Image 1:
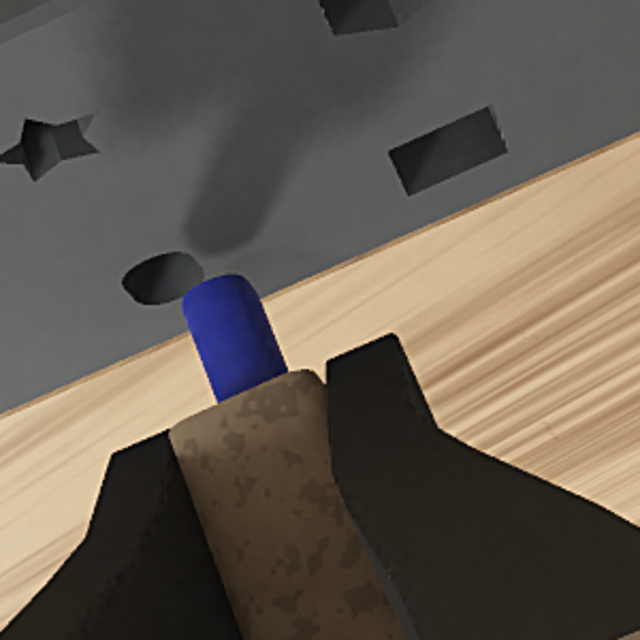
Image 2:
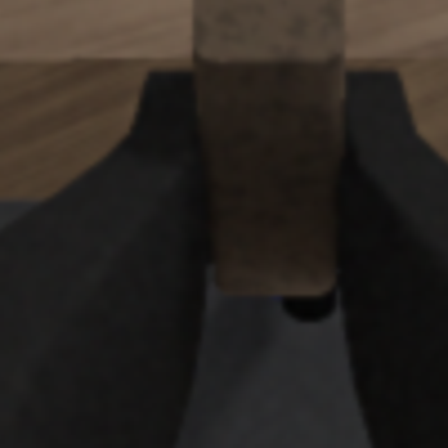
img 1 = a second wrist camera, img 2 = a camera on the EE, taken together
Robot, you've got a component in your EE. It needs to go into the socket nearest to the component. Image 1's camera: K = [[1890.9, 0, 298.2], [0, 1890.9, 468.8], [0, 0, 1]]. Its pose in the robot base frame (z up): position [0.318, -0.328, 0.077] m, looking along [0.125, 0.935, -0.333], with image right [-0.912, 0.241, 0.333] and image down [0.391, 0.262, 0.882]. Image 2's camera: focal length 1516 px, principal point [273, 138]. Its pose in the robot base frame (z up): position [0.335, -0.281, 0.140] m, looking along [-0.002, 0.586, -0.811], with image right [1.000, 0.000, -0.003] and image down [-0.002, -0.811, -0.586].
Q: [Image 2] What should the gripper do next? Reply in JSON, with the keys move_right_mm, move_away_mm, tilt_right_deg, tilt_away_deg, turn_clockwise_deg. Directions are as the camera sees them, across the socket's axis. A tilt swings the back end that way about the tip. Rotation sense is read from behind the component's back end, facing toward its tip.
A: {"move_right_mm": 3.1, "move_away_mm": -0.7, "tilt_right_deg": 1, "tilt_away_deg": 0, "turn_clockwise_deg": 0}

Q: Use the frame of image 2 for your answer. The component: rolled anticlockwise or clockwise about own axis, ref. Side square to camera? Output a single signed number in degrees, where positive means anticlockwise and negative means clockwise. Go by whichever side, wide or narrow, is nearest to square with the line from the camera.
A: -1.1
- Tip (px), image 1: [219, 298]
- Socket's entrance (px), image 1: [164, 279]
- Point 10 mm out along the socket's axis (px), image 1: [209, 403]
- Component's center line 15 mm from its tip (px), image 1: [292, 488]
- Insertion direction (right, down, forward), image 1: [-0.33, -0.88, 0.33]
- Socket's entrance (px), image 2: [309, 286]
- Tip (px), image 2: [276, 264]
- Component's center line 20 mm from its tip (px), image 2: [273, 136]
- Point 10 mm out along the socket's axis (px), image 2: [310, 229]
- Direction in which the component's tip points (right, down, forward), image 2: [0.01, 0.59, 0.81]
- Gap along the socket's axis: 2.7 mm
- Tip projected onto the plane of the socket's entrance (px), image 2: [276, 279]
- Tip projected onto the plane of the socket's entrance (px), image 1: [206, 265]

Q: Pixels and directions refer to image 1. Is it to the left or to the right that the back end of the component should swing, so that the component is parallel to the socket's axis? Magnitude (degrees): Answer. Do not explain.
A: 0.6° left
